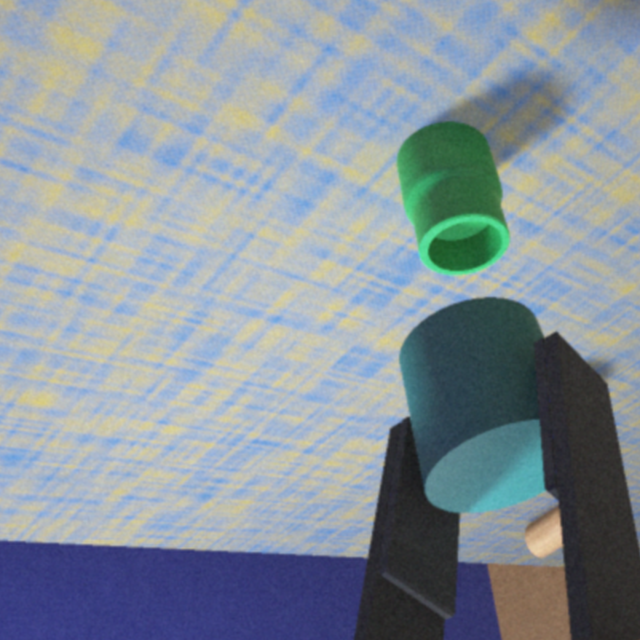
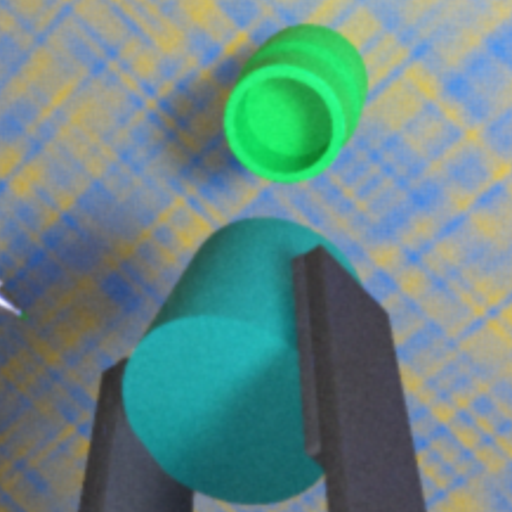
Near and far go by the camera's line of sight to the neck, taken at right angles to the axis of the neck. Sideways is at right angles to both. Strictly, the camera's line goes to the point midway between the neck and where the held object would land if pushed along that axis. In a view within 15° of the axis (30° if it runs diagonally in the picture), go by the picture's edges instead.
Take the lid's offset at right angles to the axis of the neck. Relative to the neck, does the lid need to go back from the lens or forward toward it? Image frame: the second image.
Forward toward the lens, 14 mm.
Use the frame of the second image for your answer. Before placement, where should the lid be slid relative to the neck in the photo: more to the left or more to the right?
It should be slid more to the left.
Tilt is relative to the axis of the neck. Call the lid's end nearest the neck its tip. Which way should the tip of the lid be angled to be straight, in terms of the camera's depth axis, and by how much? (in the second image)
Away from the camera, 6°
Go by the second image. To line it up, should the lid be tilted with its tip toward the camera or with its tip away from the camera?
Tilt it 6° with its tip away from the camera.
